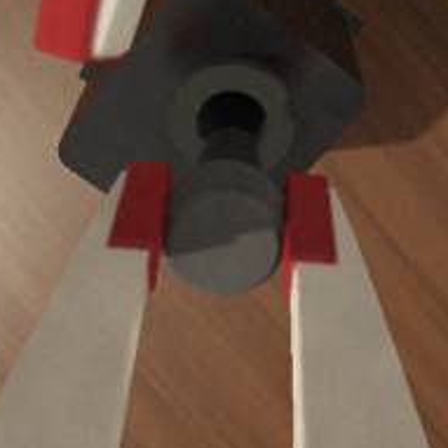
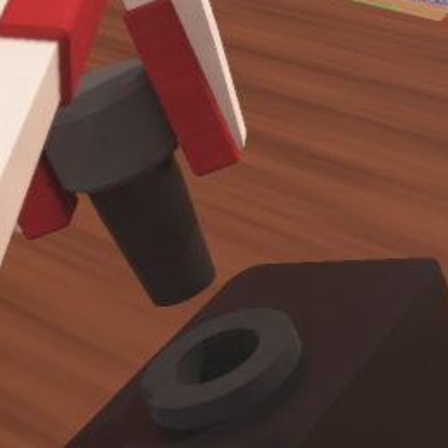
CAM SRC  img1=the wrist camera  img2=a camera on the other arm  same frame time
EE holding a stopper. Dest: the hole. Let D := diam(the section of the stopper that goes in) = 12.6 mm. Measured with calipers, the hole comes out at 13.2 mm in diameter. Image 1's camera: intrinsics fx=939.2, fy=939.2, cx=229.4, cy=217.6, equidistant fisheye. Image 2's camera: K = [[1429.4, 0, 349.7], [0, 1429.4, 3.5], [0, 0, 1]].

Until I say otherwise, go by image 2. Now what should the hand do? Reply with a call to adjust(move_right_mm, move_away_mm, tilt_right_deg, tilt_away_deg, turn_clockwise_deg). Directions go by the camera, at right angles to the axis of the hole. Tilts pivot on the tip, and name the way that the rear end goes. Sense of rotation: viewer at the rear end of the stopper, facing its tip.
adjust(-0.1, -0.2, 0, 0, 0)
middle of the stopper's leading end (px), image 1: (230, 152)
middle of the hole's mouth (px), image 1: (232, 123)
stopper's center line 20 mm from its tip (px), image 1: (225, 209)
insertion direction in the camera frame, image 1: [0.03, -0.50, 0.87]
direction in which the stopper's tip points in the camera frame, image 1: [0.03, -0.50, 0.87]
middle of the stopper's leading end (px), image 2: (184, 286)
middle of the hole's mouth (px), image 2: (216, 355)
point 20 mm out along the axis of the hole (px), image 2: (159, 234)
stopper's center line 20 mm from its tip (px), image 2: (125, 161)
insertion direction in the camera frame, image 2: [0.36, 0.89, 0.26]
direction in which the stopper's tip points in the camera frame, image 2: [0.36, 0.89, 0.26]
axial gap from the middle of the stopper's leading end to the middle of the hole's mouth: 11 mm
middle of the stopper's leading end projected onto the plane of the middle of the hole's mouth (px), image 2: (216, 355)
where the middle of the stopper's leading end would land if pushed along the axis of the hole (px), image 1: (232, 124)
